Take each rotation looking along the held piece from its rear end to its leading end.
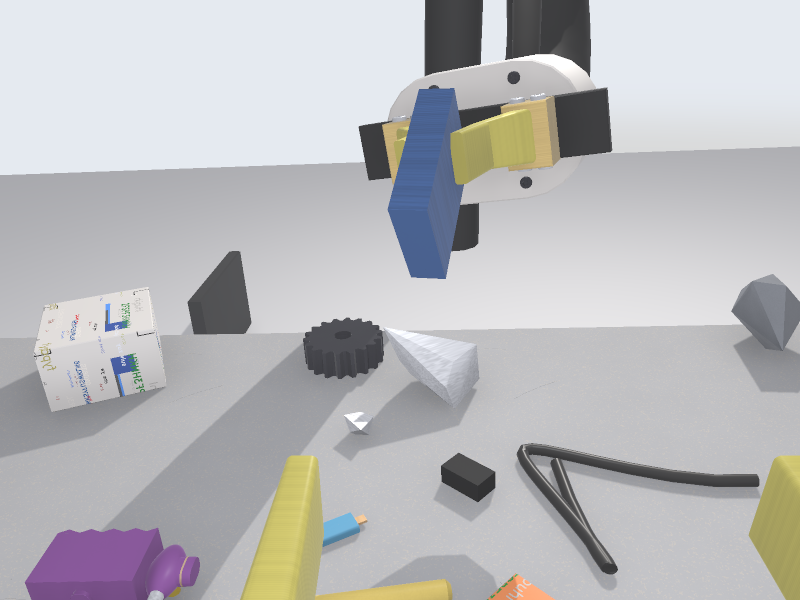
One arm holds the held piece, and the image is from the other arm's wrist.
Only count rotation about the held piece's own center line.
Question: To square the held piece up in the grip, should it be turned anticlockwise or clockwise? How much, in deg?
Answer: 10 degrees clockwise

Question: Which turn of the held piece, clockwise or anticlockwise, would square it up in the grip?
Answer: clockwise

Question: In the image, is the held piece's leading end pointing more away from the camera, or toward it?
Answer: toward
